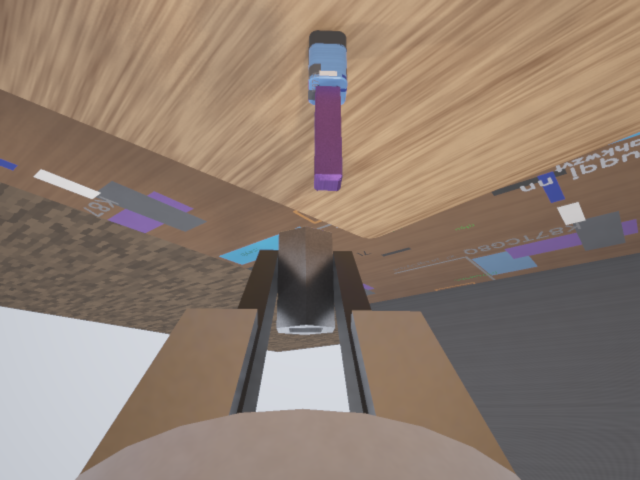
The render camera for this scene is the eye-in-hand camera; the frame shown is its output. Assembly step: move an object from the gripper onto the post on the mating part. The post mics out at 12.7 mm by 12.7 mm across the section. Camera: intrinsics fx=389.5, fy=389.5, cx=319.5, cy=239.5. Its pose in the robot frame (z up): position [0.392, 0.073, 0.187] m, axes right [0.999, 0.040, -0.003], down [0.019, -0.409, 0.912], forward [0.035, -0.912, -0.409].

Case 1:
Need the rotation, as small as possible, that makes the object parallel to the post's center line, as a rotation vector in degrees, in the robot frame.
[-3, -1, 0]
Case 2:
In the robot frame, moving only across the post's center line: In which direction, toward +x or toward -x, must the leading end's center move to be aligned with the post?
+x
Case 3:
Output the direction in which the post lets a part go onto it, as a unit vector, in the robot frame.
[0.00, 0.00, -1.00]
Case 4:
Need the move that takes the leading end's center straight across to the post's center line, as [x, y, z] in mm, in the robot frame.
[9.9, 0.8, 0.0]
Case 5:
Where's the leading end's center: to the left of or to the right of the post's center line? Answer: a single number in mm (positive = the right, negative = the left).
-9.9
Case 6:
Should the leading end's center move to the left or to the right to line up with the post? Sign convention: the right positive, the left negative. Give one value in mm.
9.9
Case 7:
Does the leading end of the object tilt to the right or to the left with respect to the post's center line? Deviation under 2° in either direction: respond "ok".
ok
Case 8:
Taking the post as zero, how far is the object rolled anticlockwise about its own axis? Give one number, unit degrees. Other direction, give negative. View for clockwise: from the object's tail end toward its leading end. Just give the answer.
0
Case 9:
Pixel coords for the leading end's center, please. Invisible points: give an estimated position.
(305, 237)
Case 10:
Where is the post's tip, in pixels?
(327, 185)
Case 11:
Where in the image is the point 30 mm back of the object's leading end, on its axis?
(305, 306)
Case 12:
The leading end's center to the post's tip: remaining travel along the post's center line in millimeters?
26.1 mm
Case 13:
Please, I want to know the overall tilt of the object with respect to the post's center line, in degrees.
3°
